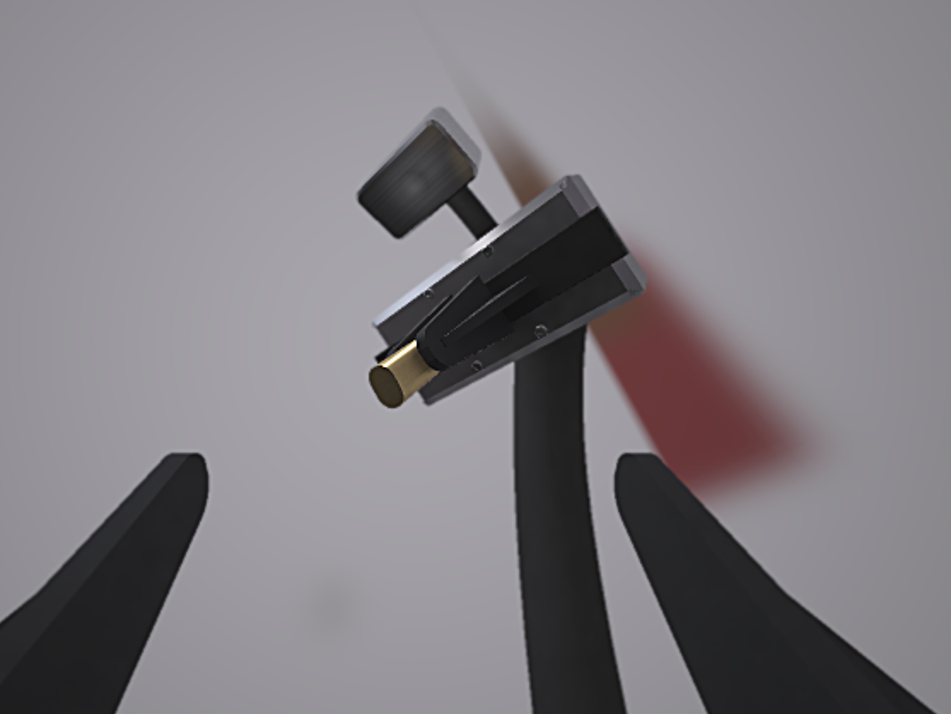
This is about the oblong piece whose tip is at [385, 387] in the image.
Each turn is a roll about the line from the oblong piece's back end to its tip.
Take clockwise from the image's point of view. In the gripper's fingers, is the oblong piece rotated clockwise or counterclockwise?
Clockwise
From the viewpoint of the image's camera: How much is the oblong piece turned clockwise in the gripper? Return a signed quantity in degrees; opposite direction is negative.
7
